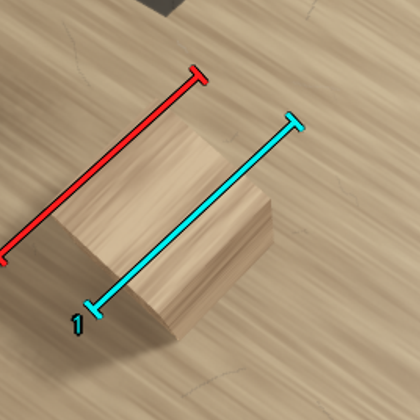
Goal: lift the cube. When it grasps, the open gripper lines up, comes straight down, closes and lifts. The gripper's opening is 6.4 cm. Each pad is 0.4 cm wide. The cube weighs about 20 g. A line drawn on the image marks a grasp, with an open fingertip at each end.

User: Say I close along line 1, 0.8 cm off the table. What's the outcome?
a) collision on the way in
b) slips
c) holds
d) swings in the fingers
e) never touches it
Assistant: c
